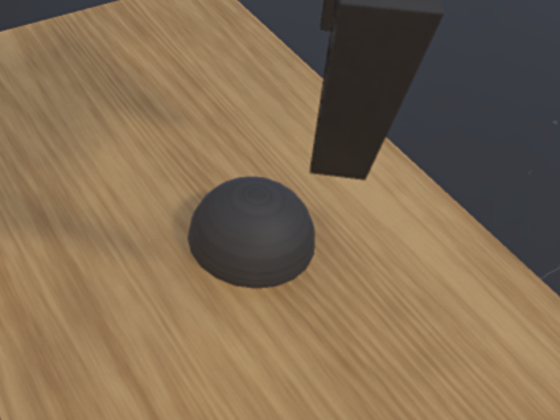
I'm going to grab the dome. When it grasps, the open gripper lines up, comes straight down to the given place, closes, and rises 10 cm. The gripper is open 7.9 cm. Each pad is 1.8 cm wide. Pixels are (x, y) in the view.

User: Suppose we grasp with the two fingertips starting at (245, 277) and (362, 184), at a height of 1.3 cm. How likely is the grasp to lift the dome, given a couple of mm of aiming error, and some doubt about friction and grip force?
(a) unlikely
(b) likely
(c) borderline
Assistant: c
